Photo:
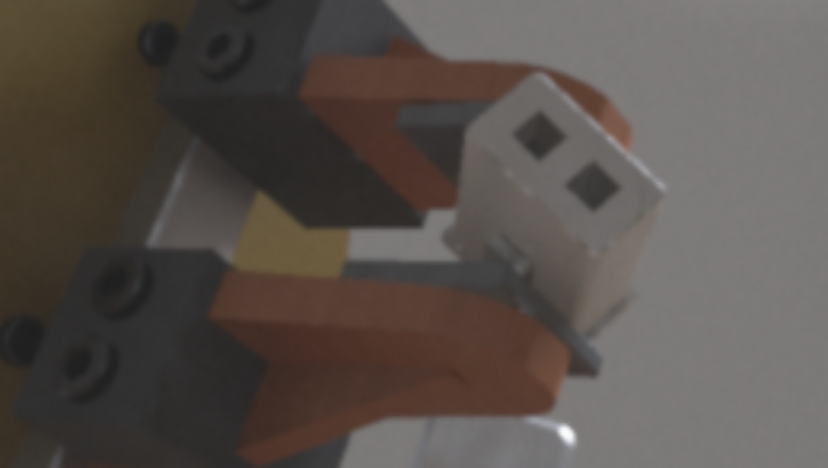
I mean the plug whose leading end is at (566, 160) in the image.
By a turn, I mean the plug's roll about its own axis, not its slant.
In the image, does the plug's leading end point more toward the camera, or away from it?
toward
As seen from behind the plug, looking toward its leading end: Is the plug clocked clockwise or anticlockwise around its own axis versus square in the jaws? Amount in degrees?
29.4° anticlockwise
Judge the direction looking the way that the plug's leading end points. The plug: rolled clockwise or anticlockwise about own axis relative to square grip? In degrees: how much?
29.4° anticlockwise
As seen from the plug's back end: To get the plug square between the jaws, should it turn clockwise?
yes
